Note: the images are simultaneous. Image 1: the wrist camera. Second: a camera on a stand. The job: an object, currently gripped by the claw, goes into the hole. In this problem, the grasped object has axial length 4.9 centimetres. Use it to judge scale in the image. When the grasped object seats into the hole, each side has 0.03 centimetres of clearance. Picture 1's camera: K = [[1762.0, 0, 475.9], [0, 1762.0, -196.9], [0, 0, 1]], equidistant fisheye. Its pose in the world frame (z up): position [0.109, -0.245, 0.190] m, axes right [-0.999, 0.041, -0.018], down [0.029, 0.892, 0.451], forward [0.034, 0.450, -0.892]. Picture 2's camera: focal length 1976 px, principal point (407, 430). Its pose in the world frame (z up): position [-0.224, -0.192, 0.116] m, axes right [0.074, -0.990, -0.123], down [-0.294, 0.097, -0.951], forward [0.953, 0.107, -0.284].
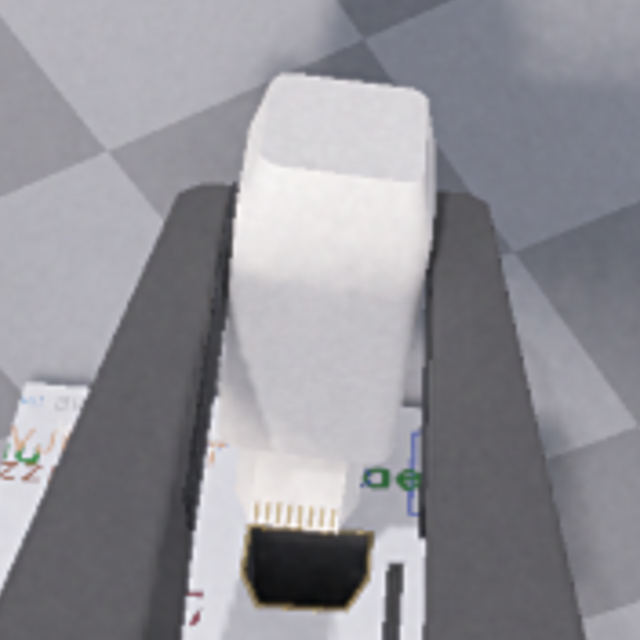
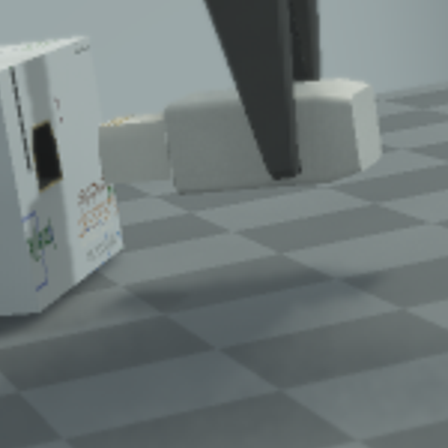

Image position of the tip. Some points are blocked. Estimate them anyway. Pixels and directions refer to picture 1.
(296, 490)
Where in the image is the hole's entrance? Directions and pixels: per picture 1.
(305, 568)
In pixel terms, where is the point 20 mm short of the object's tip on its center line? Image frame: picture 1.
(314, 361)
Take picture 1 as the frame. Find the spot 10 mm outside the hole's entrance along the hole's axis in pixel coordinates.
(302, 511)
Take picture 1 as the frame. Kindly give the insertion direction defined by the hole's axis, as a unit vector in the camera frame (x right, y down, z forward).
[-0.03, 0.89, 0.45]
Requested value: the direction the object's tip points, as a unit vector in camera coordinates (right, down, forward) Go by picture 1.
[-0.15, 0.88, 0.45]
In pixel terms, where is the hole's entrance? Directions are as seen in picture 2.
(45, 154)
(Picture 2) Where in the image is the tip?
(112, 149)
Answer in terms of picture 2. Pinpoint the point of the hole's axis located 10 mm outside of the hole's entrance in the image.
(97, 149)
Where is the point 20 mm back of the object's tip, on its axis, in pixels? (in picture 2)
(212, 141)
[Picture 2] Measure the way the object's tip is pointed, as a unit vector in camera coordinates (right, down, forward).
[-0.96, 0.04, 0.29]
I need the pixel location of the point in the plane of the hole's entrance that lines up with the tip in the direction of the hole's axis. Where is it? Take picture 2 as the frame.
(47, 156)
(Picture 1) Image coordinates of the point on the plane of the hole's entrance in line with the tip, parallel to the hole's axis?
(301, 564)
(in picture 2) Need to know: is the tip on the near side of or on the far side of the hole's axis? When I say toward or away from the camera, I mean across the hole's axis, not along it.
far side
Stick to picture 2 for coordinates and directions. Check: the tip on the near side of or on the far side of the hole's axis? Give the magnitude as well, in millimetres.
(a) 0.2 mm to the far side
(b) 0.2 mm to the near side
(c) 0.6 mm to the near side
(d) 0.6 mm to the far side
d
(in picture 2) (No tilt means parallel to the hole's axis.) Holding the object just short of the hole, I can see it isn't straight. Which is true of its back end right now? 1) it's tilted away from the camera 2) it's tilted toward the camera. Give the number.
2
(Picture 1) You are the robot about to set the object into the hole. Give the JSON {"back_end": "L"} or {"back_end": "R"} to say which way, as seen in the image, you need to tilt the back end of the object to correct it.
{"back_end": "L"}
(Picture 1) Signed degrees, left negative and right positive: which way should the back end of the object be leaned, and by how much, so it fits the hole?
-7°
